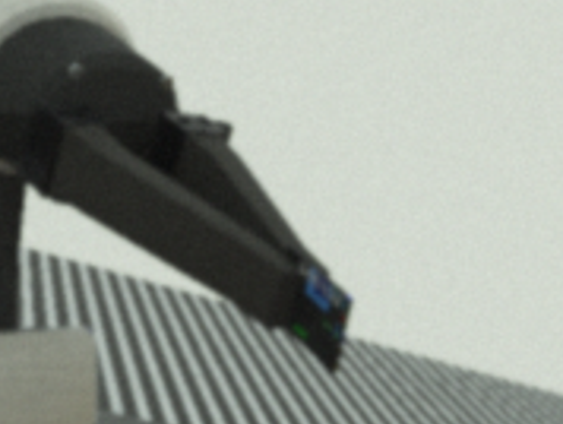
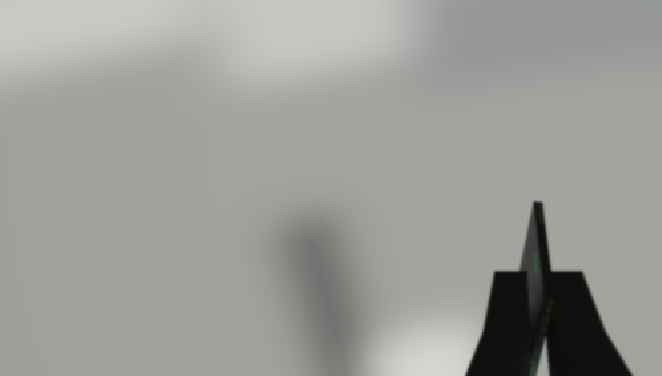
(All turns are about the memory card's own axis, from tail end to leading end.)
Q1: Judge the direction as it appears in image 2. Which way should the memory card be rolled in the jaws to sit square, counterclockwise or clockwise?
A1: Counterclockwise
